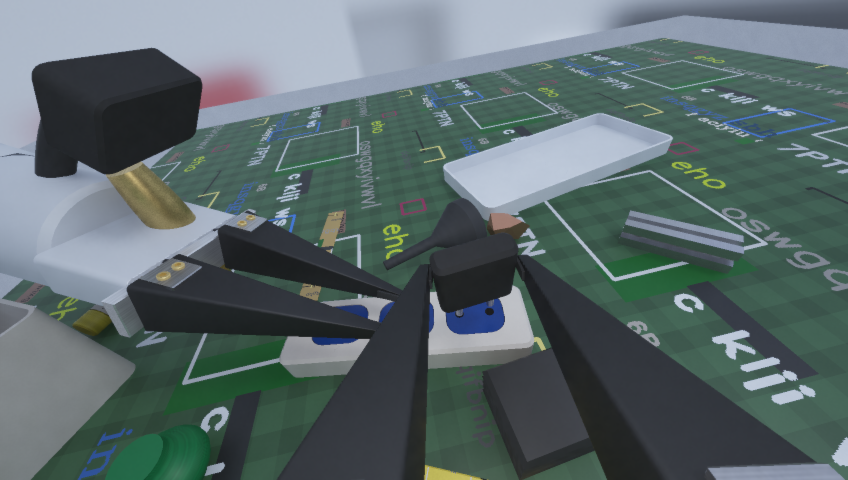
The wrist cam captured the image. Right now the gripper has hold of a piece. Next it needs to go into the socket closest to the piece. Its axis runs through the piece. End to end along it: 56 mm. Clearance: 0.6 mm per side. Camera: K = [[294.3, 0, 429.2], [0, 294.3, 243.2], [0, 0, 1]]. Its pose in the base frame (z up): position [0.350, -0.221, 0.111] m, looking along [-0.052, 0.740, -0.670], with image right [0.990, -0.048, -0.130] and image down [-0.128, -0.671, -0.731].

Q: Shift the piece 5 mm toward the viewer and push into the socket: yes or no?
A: No. That move goes the wrong way. Swing the piece's top 8 degrees away from the viewer, pivoting on its leading end. Twist it 13 degrees clockwise, as seen from its top. Shift the piece 5 mm away from the viewer. Then slide it straight in.
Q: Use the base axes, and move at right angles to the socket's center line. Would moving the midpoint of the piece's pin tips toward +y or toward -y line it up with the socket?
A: +y
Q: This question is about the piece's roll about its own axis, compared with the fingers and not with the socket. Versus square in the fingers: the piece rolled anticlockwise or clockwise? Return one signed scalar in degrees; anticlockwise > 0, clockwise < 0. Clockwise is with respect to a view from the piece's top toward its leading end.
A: 13
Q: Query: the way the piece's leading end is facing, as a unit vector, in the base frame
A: [0.01, 0.14, -0.99]
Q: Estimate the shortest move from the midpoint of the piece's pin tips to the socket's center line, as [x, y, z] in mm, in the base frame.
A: [0.2, 5.3, 0.0]
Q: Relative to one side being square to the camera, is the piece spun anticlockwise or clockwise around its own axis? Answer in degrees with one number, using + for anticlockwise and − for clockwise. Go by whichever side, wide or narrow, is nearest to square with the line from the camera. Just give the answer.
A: 19
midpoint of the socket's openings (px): [474, 312]
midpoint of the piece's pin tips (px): [474, 308]
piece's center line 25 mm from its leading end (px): [474, 286]
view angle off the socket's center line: 34 degrees
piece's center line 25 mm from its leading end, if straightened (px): [473, 281]
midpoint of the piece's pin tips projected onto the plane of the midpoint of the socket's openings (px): [475, 319]
